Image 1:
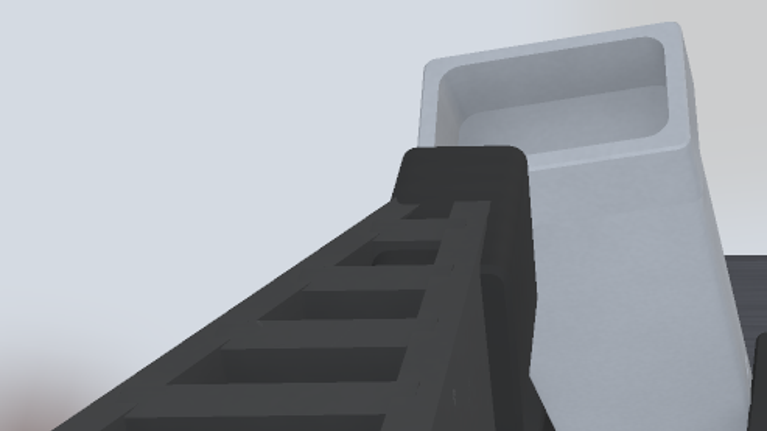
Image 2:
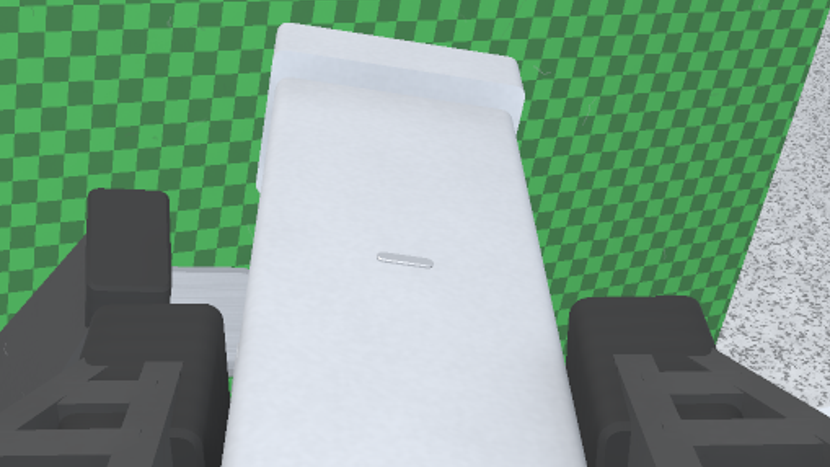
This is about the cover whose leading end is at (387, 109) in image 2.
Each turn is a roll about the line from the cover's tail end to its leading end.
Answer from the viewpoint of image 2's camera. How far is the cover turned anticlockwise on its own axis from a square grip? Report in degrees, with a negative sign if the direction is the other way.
-10
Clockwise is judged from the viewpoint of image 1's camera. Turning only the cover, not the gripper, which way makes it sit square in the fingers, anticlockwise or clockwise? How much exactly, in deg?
10° clockwise
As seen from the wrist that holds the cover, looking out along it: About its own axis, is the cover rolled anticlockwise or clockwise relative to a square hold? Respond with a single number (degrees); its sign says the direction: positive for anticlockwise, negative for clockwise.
-10
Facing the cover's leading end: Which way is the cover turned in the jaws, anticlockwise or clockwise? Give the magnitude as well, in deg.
10° anticlockwise
